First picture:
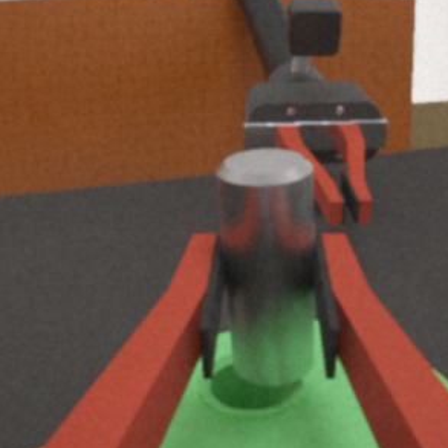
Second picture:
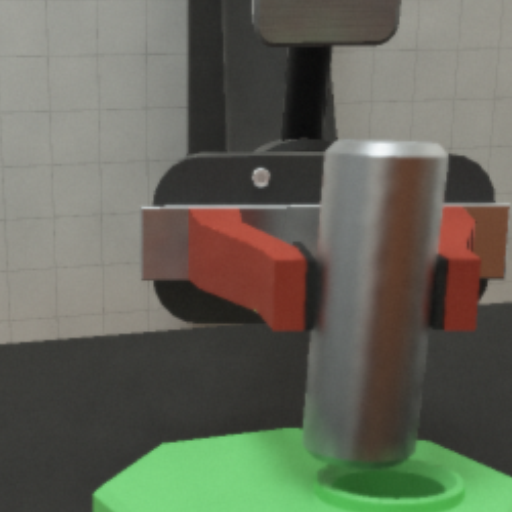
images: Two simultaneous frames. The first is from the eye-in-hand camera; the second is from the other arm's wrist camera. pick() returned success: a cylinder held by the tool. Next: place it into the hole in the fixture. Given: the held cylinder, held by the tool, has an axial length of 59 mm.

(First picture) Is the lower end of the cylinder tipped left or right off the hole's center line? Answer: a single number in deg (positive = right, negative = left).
+2
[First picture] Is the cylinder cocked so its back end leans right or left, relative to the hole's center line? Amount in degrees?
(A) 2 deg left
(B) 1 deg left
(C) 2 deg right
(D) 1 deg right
A
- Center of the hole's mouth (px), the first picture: (250, 378)
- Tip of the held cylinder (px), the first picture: (273, 365)
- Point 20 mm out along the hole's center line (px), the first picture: (248, 320)
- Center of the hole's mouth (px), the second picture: (389, 477)
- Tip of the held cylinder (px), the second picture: (357, 456)
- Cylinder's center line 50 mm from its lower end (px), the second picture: (382, 195)
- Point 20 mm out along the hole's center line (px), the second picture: (395, 379)
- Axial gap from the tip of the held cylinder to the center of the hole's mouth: 5 mm
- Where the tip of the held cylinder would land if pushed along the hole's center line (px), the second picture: (356, 478)
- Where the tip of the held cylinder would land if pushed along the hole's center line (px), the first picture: (273, 378)
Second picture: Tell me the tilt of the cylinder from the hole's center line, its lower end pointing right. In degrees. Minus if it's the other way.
-2
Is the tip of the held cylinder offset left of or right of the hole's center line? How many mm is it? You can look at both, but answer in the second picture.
Left, 6 mm
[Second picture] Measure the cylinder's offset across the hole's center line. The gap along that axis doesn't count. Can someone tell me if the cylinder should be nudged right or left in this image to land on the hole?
It should be nudged right.
